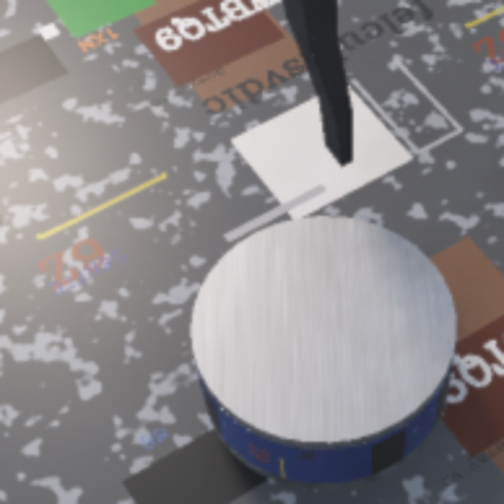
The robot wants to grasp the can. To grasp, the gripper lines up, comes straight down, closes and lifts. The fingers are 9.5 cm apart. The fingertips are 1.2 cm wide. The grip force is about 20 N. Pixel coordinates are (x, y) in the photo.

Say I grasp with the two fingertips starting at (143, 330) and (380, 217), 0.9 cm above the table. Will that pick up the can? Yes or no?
No
